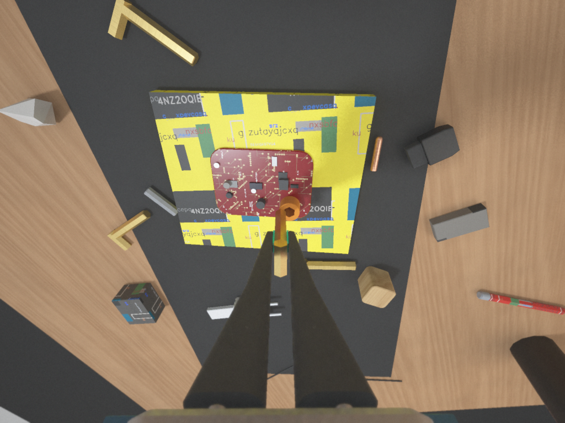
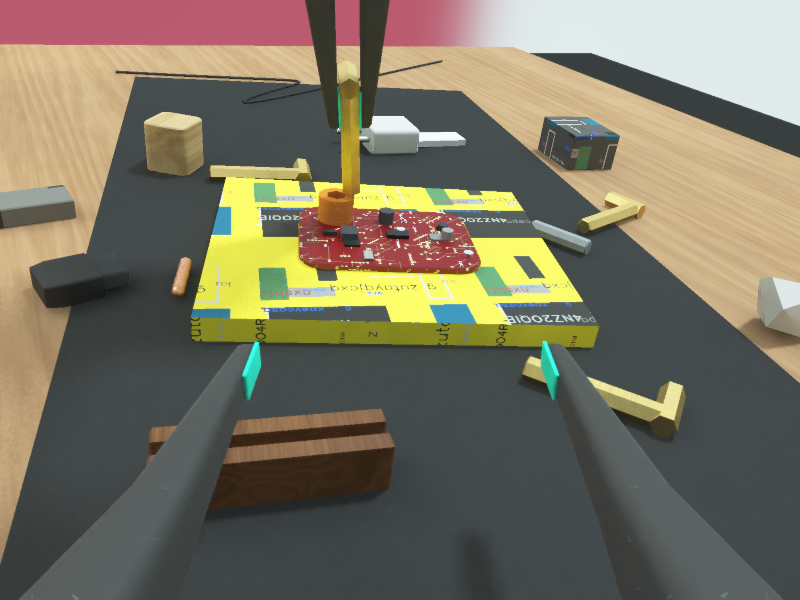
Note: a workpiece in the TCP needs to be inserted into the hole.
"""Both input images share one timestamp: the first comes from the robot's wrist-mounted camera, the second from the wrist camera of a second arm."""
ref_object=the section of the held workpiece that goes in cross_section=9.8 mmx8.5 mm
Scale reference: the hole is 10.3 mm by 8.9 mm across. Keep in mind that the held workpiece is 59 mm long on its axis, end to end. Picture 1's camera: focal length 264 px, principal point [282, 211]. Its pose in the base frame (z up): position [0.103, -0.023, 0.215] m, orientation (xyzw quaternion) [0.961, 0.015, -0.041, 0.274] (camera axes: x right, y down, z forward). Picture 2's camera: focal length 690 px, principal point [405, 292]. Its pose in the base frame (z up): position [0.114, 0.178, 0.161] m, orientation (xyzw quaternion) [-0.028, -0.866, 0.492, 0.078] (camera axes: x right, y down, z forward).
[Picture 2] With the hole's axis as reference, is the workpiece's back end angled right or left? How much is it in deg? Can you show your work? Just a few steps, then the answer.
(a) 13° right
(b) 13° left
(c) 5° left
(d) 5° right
Leading end at [351, 191]
50 mm back along its center line: [349, 94]
If it were straight, that would be at [358, 90]
The difference has a component of 9.2 px left
At about 2.21 px/mm, that's 9.2 / 2.21 = 4.2 mm
Its back end leans asin(4.2 / 50) = 5° that way, so its leading end points right
So: c
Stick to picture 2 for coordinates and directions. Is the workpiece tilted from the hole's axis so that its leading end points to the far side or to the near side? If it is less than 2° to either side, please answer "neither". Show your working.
Leading end at [351, 191]
50 mm back along its center line: [349, 94]
If it were straight, that would be at [358, 90]
The difference has a component of 3.4 px to the near side
At about 0.57 px/mm, that's 3.4 / 0.57 = 6.0 mm
Its back end leans asin(6.0 / 50) = 7° that way, so its leading end points to the far side
So: far side
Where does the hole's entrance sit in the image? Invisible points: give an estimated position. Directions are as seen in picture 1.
[289, 212]
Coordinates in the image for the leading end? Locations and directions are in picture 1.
[280, 213]
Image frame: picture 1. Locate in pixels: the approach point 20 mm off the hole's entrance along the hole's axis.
[287, 225]
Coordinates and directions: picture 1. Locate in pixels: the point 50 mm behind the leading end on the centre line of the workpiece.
[280, 245]
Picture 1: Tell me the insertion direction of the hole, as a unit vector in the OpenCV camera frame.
[0.09, -0.53, 0.85]
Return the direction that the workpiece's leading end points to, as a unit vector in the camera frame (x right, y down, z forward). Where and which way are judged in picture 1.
[-0.01, -0.43, 0.90]
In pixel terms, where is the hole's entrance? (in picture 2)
[336, 194]
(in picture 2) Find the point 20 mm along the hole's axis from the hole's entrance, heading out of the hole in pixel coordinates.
[339, 156]
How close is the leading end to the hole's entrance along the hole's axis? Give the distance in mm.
1.8 mm
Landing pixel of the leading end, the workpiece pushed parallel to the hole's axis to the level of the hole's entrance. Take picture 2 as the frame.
[351, 195]
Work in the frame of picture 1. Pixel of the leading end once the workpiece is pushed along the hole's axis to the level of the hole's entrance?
[280, 212]
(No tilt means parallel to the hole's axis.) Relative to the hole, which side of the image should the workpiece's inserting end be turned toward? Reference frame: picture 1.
Right
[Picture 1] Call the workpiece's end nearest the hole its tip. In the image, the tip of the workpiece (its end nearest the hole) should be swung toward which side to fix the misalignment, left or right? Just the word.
right
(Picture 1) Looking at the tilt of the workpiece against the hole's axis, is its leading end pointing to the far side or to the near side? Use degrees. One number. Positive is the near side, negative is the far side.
-7
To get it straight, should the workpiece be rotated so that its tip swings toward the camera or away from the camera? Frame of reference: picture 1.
Toward the camera
